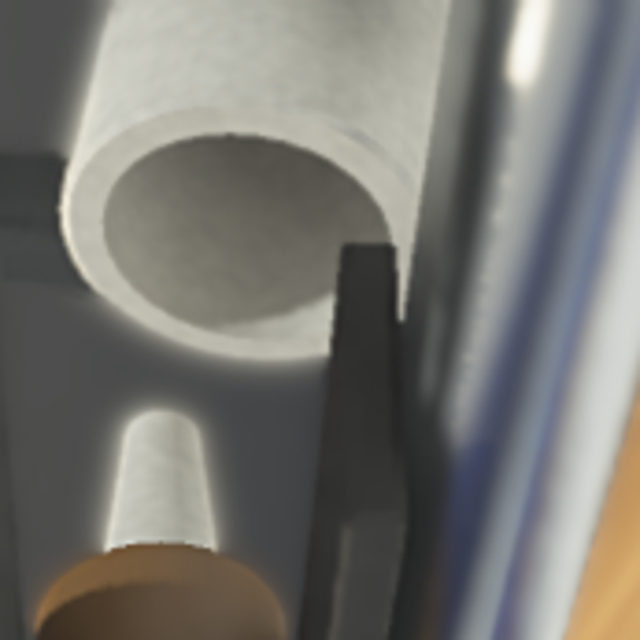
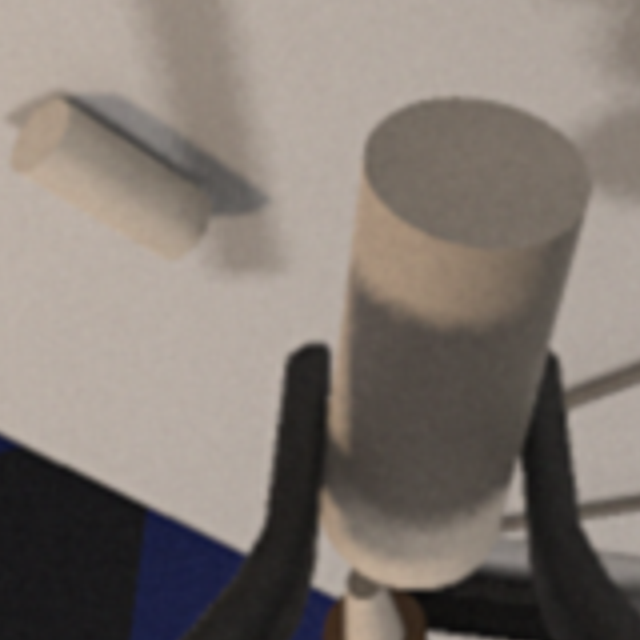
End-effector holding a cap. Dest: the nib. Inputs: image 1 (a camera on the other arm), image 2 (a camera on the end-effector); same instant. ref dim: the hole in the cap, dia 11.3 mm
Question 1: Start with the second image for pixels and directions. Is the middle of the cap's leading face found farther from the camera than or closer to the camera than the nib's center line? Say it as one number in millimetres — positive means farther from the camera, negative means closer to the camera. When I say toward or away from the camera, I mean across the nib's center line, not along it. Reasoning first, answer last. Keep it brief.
The second image: leading end at (409, 506), nib at (364, 581)
The first image: leading end at (246, 241), nib at (162, 438)
Let g be the gap along the axis, d the offset away from the second image's camera, and s the offset to the right in the second image
s ≈ 4.5 mm
In the second image it looks 4.7 mm out along the axis: 0.41 g + 0.91 d - 0.04 s = 4.7
In the first image it looks 7.5 mm out along the axis: 0.66 g - 0.17 d + 0.73 s = 7.5
Solving: g = 7.0 mm, d = 2.2 mm
Answer: 2.2
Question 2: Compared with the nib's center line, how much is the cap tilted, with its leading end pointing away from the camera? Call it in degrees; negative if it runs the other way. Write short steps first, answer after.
Leading end at (409, 506)
30 mm back along its center line: (464, 233)
If it were straight, that would be at (381, 280)
The difference has a component of 40.2 px farther from the camera
At about 12.46 px/mm, that's 40.2 / 12.46 = 3.2 mm
Its tail end leans asin(3.2 / 30) = 6° that way, so its leading end points closer to the camera
Answer: -6
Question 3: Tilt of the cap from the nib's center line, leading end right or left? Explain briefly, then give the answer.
Leading end at (409, 506)
30 mm back along its center line: (464, 233)
If it were straight, that would be at (381, 280)
The difference has a component of 92.7 px right
At about 15.45 px/mm, that's 92.7 / 15.45 = 6.0 mm
Its tail end leans asin(6.0 / 30) = 12° that way, so its leading end points left
Answer: left
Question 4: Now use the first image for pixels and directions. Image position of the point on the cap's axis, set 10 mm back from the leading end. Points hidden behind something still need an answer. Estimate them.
(282, 56)
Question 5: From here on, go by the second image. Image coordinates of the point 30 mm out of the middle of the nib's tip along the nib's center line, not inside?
(325, 382)
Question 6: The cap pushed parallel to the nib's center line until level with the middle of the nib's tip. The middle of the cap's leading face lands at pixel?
(414, 545)
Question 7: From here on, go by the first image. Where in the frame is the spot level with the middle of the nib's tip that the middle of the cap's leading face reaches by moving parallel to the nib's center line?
(249, 358)
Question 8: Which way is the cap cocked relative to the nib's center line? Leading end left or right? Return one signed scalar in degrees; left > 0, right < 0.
9
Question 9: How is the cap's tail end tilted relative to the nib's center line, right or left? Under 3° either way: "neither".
right
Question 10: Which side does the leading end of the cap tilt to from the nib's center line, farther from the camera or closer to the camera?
farther
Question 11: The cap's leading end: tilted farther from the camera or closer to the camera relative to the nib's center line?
farther
